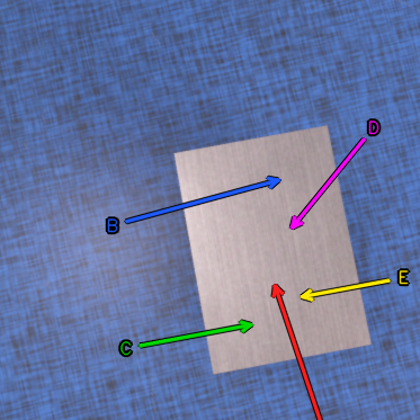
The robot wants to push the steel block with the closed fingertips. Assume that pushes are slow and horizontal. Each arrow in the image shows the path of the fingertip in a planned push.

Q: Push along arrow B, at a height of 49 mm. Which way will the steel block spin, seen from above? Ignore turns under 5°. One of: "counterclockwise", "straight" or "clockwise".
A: clockwise

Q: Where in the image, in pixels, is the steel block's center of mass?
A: (268, 255)

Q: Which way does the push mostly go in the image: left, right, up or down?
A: right

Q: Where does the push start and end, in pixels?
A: From (126, 221) to (278, 180)
